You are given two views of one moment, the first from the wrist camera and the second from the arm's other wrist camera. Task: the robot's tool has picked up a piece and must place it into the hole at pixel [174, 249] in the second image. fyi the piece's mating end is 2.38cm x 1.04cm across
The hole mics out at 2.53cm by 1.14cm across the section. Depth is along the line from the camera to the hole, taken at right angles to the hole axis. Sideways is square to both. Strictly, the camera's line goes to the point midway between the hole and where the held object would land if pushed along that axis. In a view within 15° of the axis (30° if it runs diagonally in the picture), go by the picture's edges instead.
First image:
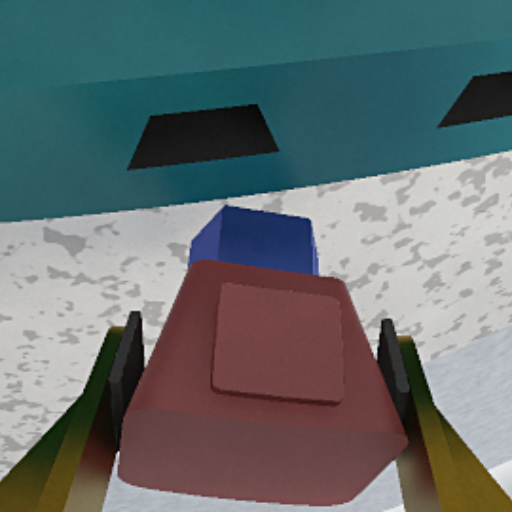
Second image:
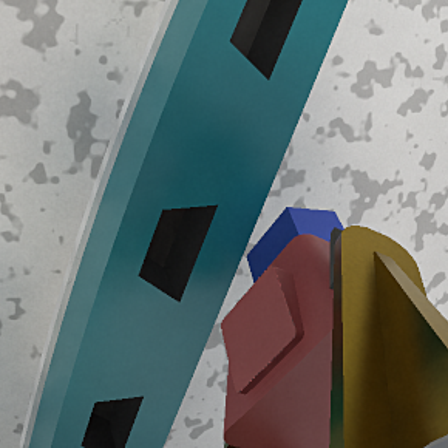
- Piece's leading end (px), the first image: (261, 229)
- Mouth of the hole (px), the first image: (204, 136)
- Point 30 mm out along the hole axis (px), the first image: (245, 299)
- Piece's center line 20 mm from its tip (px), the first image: (257, 322)
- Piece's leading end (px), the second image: (284, 238)
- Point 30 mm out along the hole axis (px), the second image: (216, 327)
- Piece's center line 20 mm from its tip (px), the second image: (308, 300)
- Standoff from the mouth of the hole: 3 mm
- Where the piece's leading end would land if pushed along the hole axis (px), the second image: (278, 233)
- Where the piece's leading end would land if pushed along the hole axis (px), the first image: (257, 216)
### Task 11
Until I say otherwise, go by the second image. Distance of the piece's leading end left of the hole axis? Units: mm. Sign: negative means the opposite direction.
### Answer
-21
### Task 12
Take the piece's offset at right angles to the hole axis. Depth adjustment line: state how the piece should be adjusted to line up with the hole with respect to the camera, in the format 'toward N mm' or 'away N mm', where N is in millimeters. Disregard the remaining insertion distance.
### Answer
toward 12 mm
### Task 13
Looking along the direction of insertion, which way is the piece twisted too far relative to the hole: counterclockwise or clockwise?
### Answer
clockwise
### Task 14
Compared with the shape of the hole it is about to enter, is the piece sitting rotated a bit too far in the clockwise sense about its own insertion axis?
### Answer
Yes
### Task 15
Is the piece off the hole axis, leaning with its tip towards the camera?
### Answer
Yes
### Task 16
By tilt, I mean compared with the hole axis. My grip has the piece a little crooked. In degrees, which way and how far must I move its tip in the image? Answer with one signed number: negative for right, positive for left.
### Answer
14°
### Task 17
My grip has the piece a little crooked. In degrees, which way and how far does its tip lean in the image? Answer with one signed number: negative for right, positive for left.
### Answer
-14°
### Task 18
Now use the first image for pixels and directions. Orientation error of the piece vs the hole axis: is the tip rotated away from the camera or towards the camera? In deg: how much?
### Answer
7 degrees away
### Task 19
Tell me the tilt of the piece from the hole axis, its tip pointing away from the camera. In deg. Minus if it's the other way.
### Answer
7
